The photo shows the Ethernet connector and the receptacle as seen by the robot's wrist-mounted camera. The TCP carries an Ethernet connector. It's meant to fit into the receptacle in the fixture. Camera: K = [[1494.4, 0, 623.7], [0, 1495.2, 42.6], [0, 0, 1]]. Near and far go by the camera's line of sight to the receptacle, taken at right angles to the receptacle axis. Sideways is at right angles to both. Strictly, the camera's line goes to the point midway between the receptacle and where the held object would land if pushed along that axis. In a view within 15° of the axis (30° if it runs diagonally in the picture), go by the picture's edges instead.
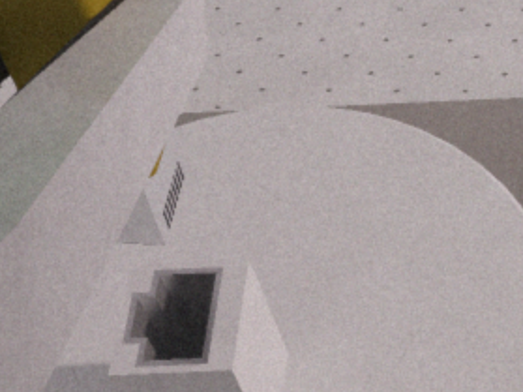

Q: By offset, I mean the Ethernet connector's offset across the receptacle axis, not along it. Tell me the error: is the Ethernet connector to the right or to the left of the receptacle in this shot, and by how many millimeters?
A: To the right, 2.6 millimeters

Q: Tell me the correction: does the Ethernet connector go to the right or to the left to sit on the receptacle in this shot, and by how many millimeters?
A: To the left, 2.6 millimeters

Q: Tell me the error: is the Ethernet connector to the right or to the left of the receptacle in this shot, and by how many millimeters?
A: To the right, 2.6 millimeters

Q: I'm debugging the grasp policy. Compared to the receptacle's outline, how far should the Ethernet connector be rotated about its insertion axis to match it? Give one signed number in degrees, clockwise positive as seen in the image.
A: -4°

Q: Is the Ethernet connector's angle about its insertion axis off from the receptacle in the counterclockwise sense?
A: No.

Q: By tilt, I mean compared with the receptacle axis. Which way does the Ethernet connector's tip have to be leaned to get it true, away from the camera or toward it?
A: Toward

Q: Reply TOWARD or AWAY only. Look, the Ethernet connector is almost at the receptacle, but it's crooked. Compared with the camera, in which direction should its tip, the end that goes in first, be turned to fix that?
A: TOWARD

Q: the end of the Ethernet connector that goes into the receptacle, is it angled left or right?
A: left

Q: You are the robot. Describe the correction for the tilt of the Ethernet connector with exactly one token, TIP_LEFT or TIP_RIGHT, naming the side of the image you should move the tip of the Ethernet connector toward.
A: TIP_RIGHT

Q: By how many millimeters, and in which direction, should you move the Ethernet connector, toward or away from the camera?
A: 5.1 mm toward the camera
